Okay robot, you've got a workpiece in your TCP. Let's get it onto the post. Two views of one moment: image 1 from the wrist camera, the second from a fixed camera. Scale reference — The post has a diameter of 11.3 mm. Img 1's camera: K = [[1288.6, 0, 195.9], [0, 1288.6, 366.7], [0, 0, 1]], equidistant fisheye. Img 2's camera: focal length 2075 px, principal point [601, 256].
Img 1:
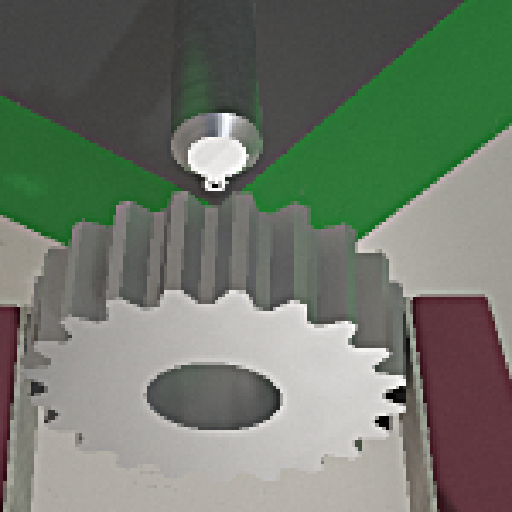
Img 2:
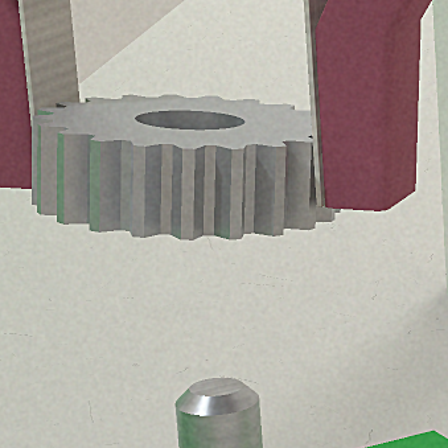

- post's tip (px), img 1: [217, 157]
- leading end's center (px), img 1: [218, 306]
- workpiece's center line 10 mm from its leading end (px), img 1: [214, 387]
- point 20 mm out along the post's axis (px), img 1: [220, 282]
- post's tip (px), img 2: [216, 386]
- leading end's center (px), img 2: [188, 205]
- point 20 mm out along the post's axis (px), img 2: [205, 246]
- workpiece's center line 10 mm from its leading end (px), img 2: [190, 129]
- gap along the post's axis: 26.8 mm
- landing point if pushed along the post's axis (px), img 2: [203, 397]
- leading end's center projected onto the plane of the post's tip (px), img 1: [214, 132]
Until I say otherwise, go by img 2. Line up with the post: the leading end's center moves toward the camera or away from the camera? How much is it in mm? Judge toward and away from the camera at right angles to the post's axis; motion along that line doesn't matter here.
away, 3.8 mm
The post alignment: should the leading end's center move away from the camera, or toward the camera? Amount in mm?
away, 3.8 mm
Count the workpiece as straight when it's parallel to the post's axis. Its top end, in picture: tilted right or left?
right
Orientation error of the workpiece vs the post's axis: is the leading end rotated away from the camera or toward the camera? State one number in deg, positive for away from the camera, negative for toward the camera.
-2
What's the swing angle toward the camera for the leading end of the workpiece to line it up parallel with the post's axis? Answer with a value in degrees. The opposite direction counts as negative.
-2
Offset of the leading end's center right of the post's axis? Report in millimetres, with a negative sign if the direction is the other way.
-1.8
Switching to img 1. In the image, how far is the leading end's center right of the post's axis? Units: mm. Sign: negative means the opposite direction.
-0.2
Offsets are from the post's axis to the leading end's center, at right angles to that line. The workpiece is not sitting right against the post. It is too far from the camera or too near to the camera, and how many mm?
Too near to the camera, by 4.2 mm.
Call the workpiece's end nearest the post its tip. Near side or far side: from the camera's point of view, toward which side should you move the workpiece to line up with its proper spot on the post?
Far side
